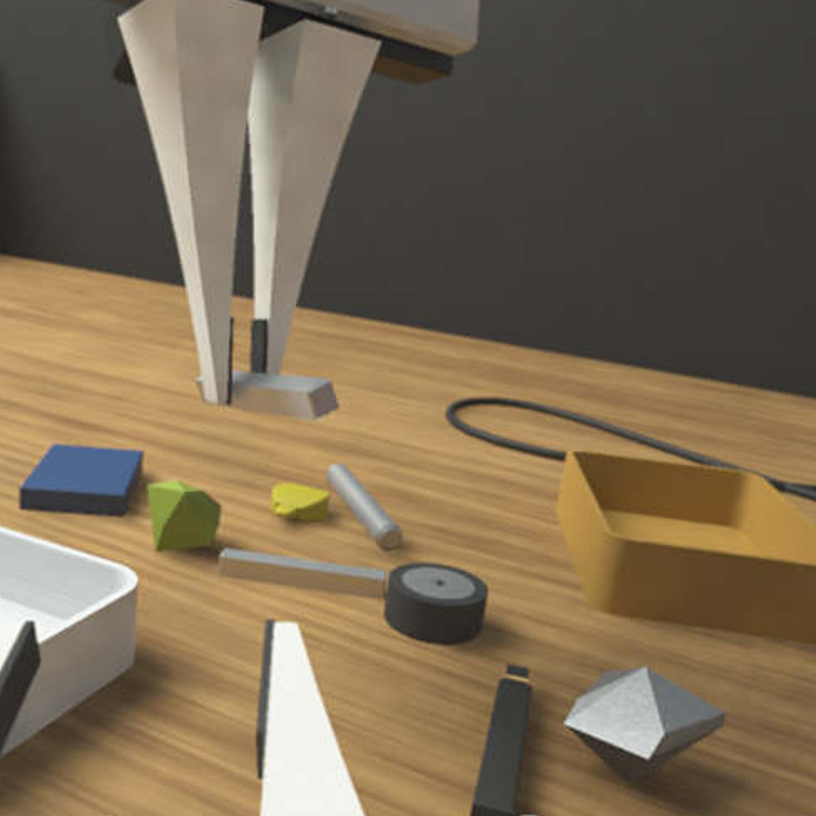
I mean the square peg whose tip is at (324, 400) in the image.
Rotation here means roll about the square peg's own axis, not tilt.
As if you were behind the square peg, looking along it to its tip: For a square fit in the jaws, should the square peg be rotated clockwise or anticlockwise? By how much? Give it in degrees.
Anticlockwise, 25°
